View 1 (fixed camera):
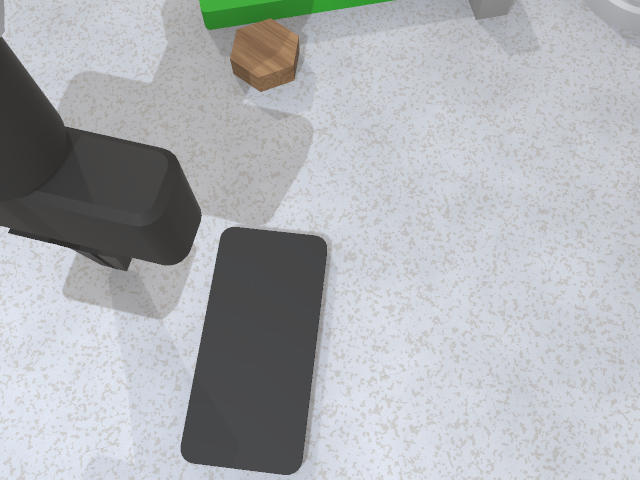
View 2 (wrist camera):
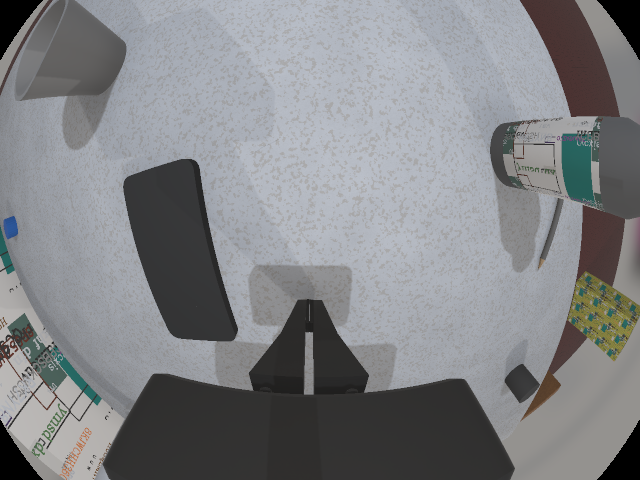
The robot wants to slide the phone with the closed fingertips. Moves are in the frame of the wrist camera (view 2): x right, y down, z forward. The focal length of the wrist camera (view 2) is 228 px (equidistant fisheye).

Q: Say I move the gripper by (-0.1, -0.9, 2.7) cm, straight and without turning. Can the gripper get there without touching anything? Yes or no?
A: No

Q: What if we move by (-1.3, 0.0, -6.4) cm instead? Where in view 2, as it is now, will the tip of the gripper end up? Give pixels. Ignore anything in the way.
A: (275, 339)
